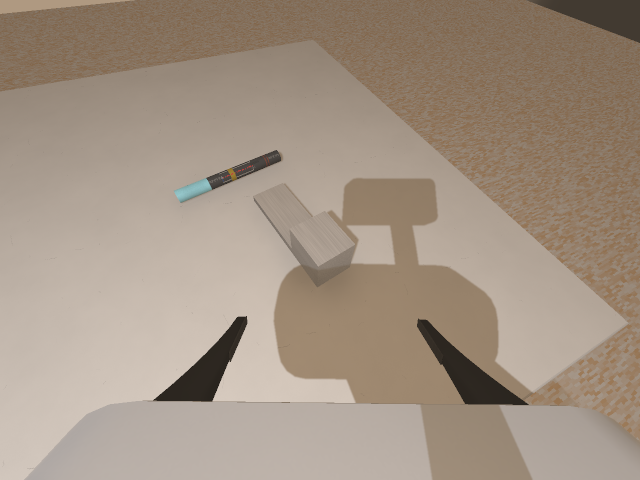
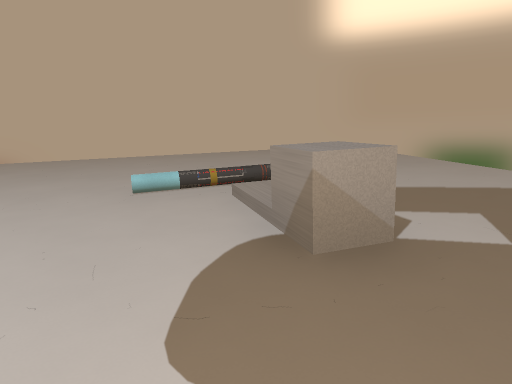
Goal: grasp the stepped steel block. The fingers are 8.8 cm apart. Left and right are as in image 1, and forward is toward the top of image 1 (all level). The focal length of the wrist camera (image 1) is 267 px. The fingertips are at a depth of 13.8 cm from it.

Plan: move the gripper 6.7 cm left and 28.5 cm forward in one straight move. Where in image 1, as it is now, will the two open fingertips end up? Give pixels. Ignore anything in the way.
(226, 62) and (305, 65)

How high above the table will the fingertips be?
11.3 cm

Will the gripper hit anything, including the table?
No.

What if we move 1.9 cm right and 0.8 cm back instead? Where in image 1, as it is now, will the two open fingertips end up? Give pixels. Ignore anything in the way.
(283, 336) and (458, 338)

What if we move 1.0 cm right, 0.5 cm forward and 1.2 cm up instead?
(264, 302) and (444, 305)

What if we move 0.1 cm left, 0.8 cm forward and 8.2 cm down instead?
(268, 342) and (379, 344)

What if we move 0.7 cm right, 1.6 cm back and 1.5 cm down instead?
(262, 358) and (427, 360)

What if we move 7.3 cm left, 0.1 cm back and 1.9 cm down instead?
(123, 330) and (279, 332)

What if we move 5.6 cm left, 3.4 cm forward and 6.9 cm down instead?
(200, 303) and (311, 305)

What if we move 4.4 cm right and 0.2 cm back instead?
(332, 324) and (501, 327)
